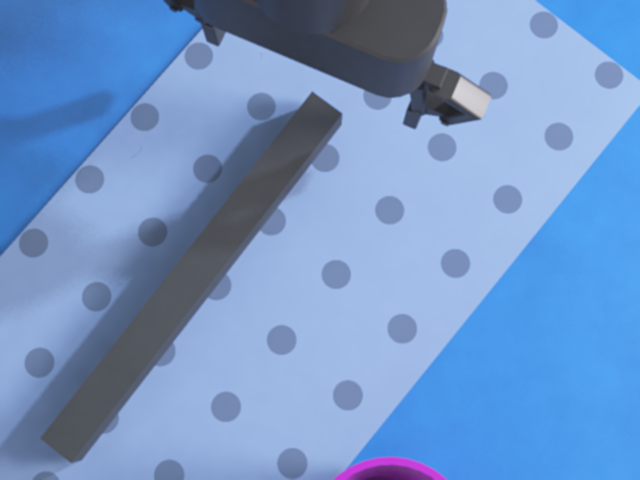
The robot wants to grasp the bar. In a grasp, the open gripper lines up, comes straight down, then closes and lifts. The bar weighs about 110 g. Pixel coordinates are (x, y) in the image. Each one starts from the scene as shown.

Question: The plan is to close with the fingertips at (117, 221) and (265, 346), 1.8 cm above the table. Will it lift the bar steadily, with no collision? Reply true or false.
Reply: true

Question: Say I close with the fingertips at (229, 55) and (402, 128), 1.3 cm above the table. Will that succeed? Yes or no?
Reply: No

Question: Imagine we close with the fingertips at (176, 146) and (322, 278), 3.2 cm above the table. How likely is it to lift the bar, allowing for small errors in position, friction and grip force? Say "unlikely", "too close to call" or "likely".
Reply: unlikely

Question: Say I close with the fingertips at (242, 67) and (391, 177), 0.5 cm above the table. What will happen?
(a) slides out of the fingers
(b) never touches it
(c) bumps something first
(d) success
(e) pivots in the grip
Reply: d

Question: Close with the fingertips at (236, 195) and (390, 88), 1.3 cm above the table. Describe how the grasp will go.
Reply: A finger hits the bar on the way in.

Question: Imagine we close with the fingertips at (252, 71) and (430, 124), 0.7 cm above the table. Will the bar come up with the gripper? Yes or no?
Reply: No
